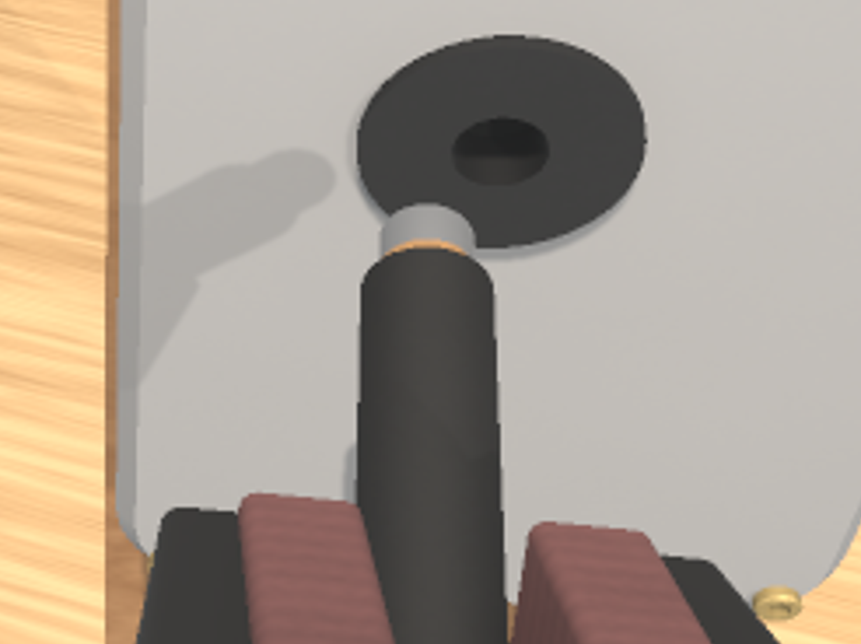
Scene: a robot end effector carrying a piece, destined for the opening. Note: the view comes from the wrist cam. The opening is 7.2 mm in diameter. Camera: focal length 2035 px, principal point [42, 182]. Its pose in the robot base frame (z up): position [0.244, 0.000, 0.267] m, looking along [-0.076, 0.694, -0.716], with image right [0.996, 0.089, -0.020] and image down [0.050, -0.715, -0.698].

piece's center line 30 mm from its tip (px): [429, 597]
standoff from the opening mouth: 11.4 mm
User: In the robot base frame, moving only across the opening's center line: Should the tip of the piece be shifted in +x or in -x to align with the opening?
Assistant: +x
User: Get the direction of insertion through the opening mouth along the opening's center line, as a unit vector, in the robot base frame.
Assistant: [0.00, 1.00, 0.00]
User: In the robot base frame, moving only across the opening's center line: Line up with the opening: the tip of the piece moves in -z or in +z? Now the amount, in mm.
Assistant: -z, 2.7 mm
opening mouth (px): [500, 152]
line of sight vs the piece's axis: 46 degrees
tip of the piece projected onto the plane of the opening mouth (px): [419, 122]
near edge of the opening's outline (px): [498, 118]
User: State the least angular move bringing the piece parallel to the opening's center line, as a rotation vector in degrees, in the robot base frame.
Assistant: [1, 0, 2]
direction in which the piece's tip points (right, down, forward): [0.13, -0.70, 0.70]
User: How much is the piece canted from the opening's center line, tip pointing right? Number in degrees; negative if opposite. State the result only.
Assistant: +2
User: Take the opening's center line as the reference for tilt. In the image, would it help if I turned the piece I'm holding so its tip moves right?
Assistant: No
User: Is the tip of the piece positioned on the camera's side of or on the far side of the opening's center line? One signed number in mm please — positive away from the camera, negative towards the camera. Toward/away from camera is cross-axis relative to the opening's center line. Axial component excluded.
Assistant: -3.8
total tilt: 2 degrees
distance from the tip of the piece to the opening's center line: 6.8 mm
